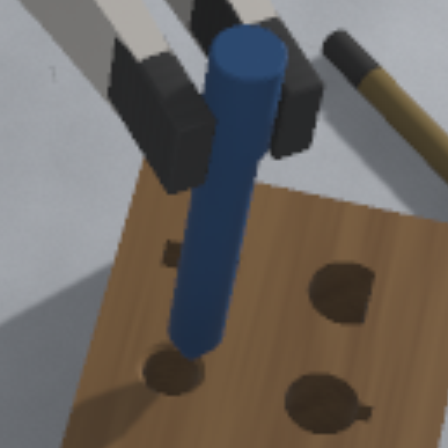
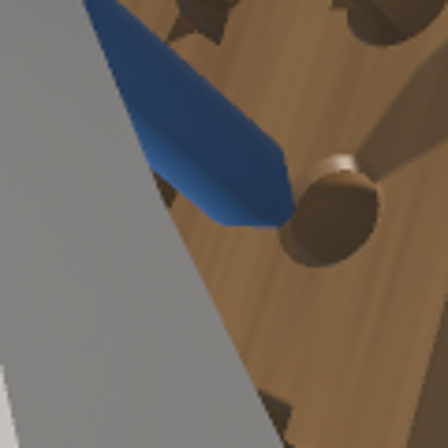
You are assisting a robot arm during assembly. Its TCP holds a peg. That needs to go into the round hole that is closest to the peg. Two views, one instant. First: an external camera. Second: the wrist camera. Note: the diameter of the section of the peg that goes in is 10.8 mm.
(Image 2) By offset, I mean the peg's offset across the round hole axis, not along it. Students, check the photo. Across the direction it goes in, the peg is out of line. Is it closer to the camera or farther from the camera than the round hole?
Farther

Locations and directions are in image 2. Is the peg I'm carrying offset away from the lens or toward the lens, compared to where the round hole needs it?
It's offset away from the lens.

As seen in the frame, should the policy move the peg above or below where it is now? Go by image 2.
Above

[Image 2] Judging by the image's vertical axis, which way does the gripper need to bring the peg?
Up

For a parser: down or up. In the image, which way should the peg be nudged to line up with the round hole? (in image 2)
up
